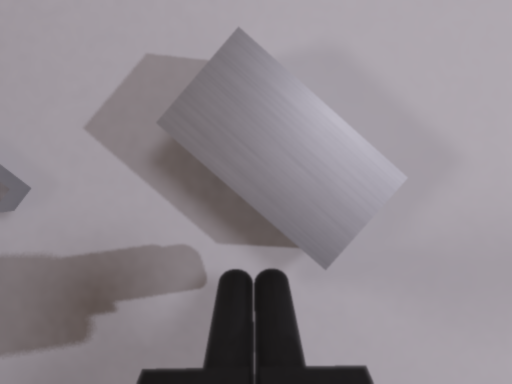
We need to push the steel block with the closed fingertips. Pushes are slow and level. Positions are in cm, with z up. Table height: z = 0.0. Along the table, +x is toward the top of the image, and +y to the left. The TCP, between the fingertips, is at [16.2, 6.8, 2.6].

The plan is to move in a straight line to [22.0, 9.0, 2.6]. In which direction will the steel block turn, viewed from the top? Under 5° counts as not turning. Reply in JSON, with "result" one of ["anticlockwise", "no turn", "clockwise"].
{"result": "clockwise"}
